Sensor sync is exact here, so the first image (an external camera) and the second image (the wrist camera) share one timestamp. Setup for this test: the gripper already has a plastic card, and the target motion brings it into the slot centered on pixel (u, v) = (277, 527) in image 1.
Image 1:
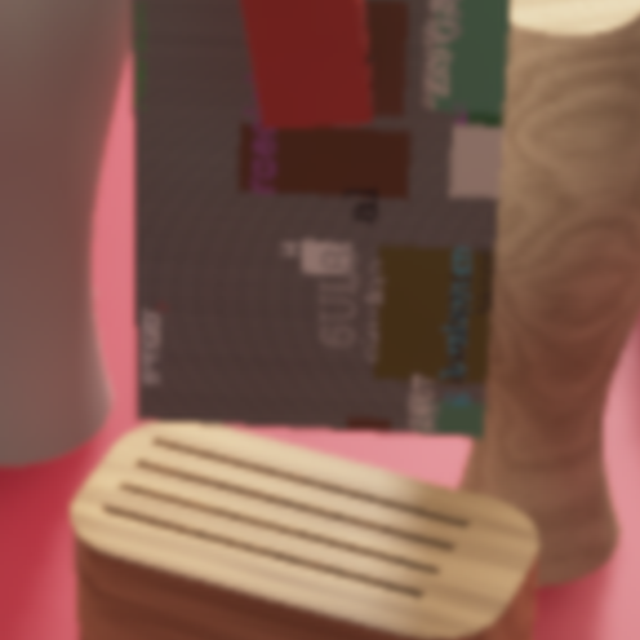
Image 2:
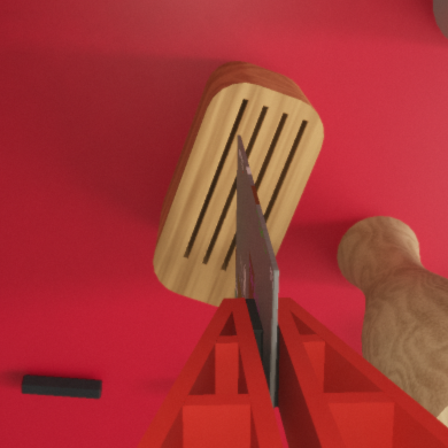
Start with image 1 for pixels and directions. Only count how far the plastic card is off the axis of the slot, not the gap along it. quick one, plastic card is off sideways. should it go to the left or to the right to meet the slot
to the left
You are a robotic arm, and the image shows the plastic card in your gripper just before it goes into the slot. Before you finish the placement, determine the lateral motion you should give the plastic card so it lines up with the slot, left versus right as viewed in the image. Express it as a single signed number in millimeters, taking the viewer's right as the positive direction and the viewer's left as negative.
-5 mm
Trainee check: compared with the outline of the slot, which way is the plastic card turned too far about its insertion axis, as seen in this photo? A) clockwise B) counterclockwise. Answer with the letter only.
B
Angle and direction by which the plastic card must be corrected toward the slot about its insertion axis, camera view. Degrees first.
20° clockwise
